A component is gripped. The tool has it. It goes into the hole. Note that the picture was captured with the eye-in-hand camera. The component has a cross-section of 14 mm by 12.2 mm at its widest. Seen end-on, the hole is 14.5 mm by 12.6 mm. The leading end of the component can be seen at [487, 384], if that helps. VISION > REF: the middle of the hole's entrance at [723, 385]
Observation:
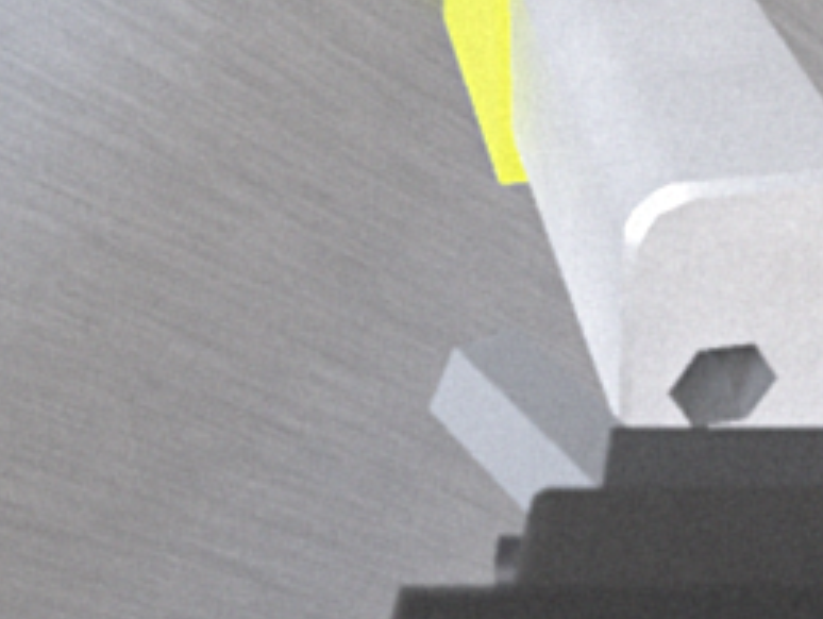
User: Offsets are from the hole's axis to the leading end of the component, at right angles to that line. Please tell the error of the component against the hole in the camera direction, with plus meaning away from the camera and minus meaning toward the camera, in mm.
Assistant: -27 mm
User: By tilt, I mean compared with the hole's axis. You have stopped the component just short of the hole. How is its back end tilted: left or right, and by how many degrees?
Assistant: Right, 19°
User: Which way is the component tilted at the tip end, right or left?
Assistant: Left
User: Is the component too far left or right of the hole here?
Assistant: left
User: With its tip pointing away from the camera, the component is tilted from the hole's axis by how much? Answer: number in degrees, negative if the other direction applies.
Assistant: 3
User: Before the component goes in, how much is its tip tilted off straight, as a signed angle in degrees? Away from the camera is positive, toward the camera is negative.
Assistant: +3°
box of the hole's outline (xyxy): [670, 343, 775, 426]
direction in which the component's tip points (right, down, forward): [-0.56, -0.45, 0.69]
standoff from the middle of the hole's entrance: 16 mm
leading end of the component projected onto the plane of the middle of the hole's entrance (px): [463, 295]
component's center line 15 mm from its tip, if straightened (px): [514, 481]
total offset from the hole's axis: 37 mm
